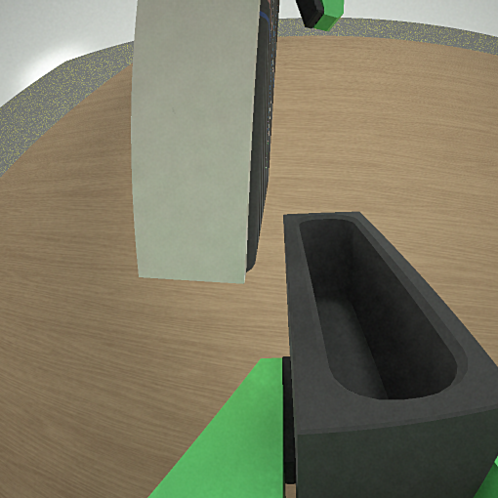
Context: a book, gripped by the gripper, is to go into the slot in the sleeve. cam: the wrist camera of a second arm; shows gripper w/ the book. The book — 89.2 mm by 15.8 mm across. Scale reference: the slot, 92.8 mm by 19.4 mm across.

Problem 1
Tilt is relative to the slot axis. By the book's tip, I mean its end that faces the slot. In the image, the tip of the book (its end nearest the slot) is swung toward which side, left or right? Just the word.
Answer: left

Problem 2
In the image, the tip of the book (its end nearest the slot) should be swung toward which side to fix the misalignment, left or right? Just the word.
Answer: right

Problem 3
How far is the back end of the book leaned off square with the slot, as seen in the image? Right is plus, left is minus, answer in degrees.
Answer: 7°

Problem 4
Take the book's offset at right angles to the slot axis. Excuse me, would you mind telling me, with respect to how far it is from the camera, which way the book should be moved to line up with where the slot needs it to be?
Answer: Nearer the camera

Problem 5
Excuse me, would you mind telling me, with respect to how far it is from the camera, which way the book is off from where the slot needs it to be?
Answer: Too far from the camera

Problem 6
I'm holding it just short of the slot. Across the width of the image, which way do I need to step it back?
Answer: To the right.
